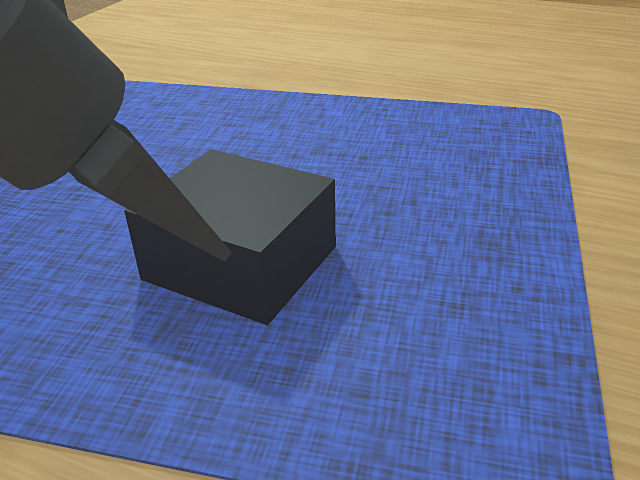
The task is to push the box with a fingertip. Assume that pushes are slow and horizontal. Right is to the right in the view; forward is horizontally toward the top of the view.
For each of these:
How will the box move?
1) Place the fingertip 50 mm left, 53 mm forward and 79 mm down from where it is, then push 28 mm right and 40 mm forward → It slides along with almost no turn.
